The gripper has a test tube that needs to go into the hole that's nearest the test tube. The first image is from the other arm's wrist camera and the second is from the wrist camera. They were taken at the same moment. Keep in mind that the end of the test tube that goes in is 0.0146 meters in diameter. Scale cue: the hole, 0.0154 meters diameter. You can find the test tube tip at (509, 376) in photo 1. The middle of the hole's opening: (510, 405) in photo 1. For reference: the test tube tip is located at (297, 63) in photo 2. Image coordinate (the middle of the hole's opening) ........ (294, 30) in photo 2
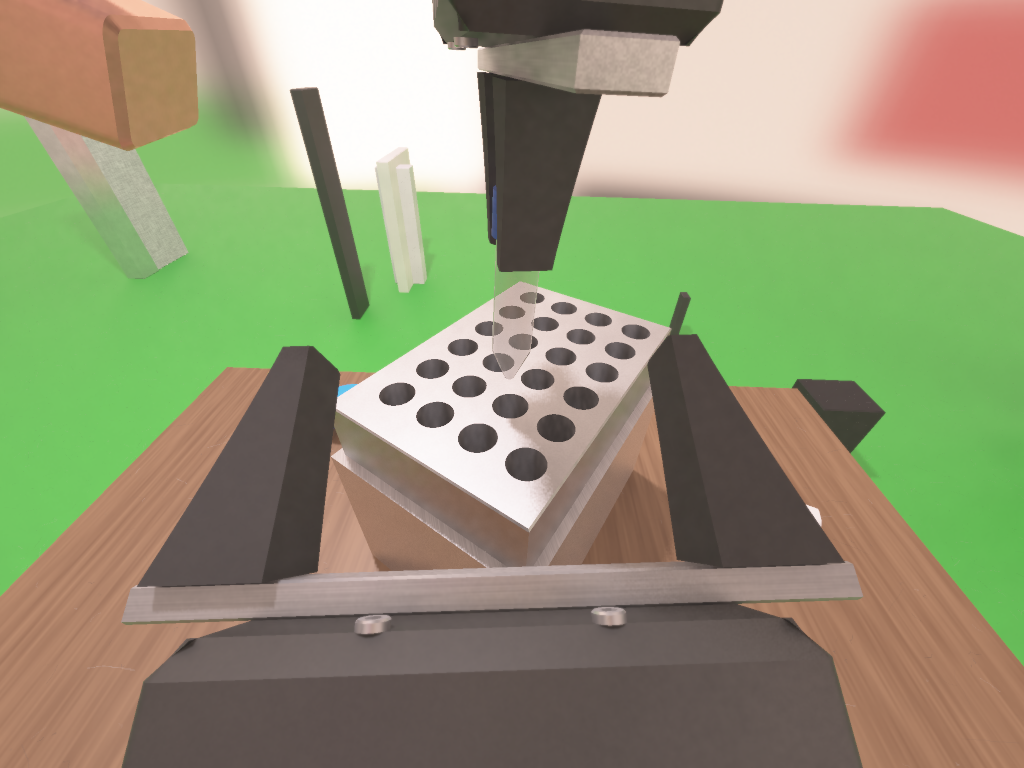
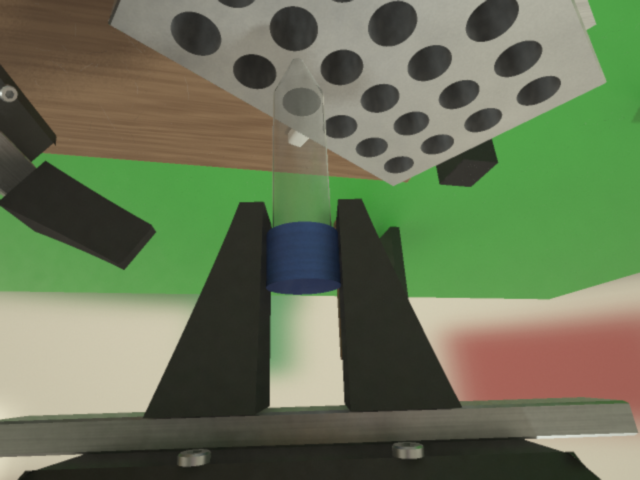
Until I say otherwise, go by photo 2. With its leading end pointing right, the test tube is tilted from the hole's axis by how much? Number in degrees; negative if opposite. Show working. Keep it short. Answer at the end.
Leading end at (297, 63)
50 mm back along its center line: (301, 215)
If it were straight, that would be at (298, 211)
The difference has a component of 3.0 px right
At about 4.02 px/mm, that's 3.0 / 4.02 = 0.7 mm
Its tail end leans asin(0.7 / 50) = 1° that way, so its leading end points left
Final answer: -1
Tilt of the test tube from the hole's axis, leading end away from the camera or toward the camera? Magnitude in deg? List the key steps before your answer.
Leading end at (297, 63)
50 mm back along its center line: (301, 215)
If it were straight, that would be at (298, 211)
The difference has a component of 4.2 px away from the camera
At about 1.81 px/mm, that's 4.2 / 1.81 = 2.3 mm
Its tail end leans asin(2.3 / 50) = 3° that way, so its leading end points toward the camera
Final answer: Toward, 3°
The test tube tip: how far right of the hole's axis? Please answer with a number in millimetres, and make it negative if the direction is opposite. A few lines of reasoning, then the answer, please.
Leading end at (297, 63), hole at (294, 30)
Gap along the axis ≈ 15.0 mm
Pushed straight in, it lands at (297, 28)
Its miss has a component of 3.0 px right
Scale that way ≈ 3.16 px/mm
Offset = 3.0 / 3.16 = 0.9 mm
Final answer: 0.9
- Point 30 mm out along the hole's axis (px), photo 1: (511, 346)
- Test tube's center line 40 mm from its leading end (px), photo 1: (516, 281)
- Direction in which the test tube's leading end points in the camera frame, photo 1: [-0.06, 0.78, 0.62]
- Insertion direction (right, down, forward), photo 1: [-0.02, 0.77, 0.64]
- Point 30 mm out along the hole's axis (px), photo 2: (294, 103)
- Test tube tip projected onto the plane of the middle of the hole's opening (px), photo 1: (508, 404)
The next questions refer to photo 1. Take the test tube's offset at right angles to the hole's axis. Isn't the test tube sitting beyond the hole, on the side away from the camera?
Yes
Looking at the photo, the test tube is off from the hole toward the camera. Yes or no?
No
